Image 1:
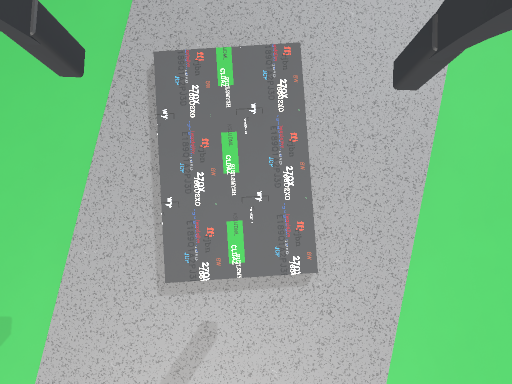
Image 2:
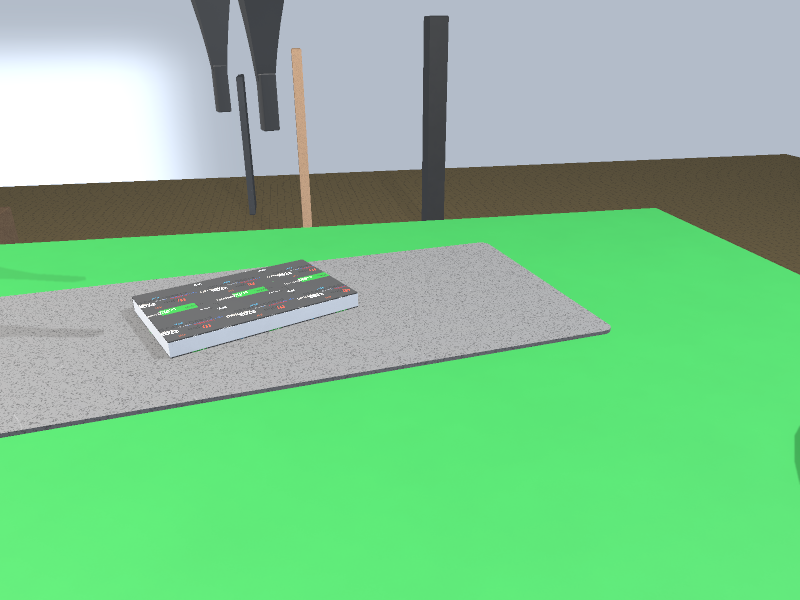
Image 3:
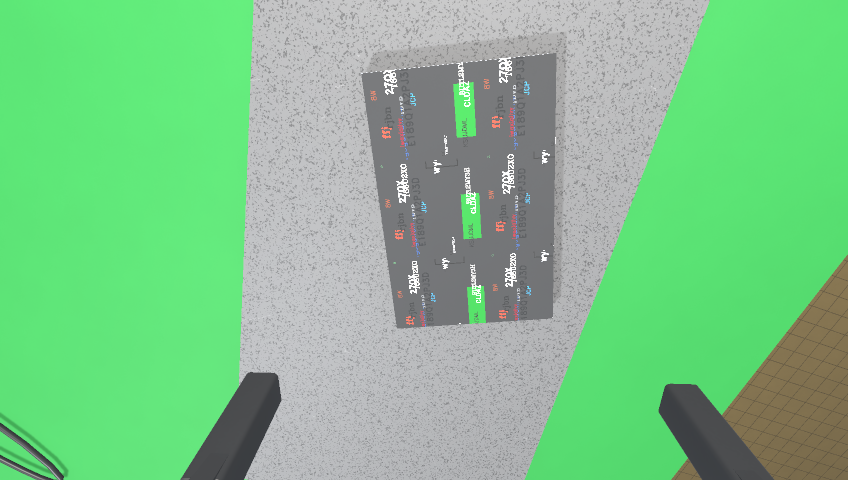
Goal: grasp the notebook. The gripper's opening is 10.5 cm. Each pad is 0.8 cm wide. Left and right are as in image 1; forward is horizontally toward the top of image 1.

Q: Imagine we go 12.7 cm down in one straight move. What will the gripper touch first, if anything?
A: Nothing
